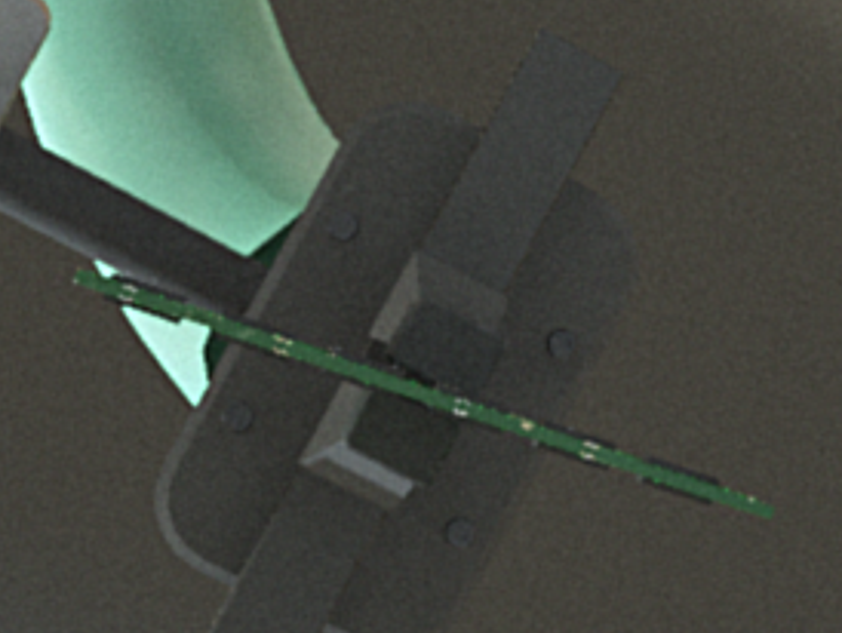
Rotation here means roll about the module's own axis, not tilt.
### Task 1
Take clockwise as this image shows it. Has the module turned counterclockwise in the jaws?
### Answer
Yes

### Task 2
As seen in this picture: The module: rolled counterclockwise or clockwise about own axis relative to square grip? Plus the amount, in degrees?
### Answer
Counterclockwise, 9 degrees

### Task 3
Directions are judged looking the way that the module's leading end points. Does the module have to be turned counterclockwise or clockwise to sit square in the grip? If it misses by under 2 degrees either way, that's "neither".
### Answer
Counterclockwise
